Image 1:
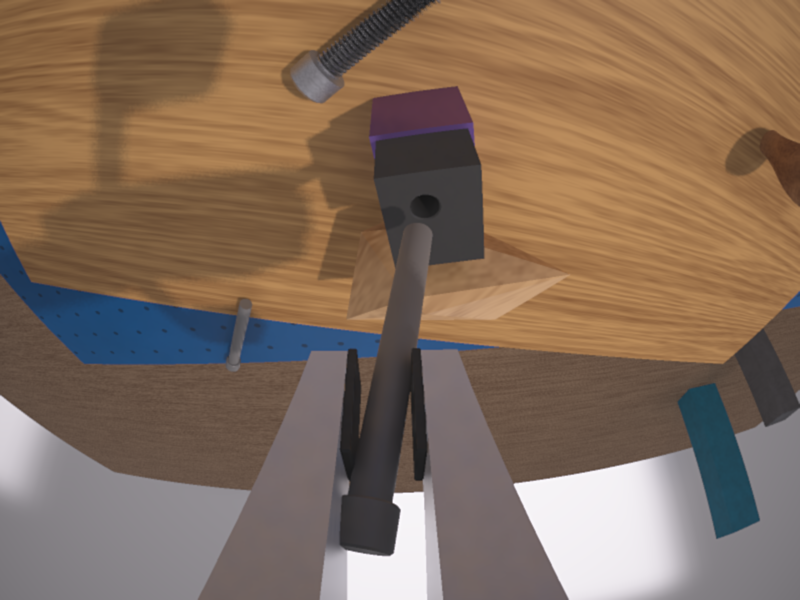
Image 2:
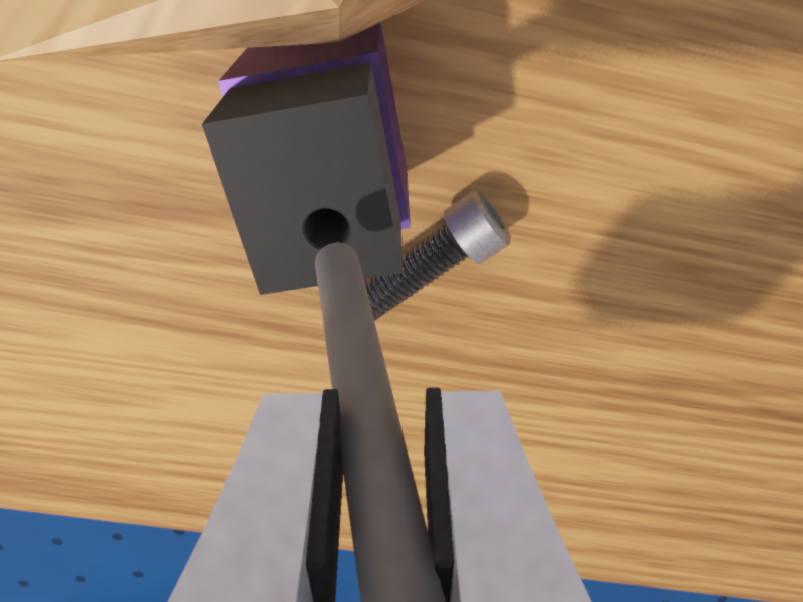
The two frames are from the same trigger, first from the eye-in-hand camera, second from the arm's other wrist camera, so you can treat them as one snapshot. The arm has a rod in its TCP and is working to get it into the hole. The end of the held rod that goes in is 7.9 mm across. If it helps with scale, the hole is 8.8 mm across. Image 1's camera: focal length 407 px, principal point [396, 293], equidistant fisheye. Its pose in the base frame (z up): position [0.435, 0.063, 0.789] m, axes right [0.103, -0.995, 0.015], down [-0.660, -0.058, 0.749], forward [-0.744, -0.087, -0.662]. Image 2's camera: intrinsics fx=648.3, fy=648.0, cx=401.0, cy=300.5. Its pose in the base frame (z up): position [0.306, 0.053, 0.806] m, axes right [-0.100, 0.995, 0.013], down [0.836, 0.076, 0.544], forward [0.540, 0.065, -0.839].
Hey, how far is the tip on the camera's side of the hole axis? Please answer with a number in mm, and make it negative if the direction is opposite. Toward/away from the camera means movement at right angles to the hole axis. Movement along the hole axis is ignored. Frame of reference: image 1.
0.5

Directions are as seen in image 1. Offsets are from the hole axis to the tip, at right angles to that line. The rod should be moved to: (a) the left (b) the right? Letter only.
b

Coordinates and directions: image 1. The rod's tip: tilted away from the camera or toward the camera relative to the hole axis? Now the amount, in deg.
Away, 1 degree

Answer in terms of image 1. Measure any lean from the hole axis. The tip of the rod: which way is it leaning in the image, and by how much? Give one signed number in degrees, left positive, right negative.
-9°

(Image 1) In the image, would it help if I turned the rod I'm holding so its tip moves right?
No
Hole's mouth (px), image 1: [425, 207]
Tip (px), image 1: [417, 234]
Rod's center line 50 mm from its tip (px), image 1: [387, 401]
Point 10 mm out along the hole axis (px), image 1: [427, 228]
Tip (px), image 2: [337, 261]
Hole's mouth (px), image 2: [327, 229]
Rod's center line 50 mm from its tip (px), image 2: [377, 471]
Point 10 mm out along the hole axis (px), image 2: [322, 254]
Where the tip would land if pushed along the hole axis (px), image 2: [341, 230]
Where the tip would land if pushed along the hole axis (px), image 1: [415, 206]

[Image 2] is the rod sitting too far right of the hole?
yes

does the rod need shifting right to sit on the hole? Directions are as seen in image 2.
no
